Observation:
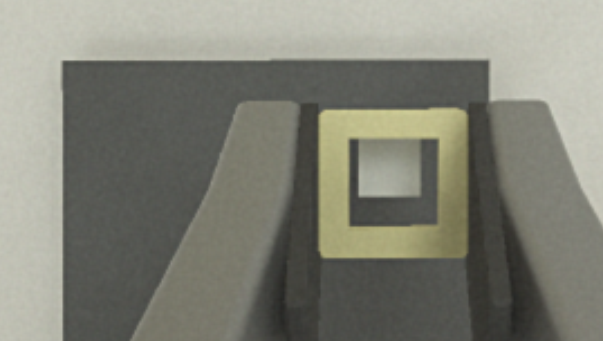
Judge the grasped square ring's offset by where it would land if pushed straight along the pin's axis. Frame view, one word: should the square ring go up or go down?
up
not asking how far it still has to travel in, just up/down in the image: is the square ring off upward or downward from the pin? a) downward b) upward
a
